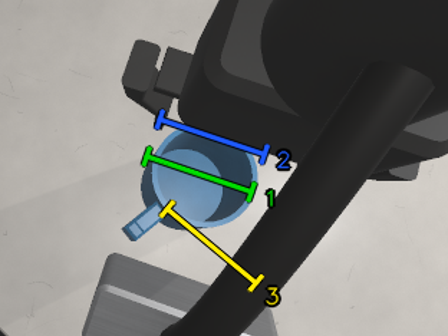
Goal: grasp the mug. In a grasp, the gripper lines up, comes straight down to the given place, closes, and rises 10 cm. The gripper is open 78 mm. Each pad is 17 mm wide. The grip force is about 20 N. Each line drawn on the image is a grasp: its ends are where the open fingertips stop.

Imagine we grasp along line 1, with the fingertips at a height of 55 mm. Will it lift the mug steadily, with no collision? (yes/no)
yes
